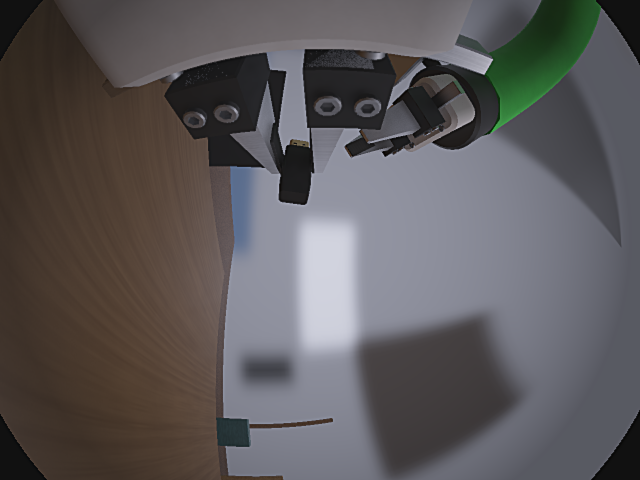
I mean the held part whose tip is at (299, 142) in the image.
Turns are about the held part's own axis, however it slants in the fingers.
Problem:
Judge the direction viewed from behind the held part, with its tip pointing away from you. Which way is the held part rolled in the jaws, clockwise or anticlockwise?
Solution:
clockwise
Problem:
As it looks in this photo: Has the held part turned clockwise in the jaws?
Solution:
yes
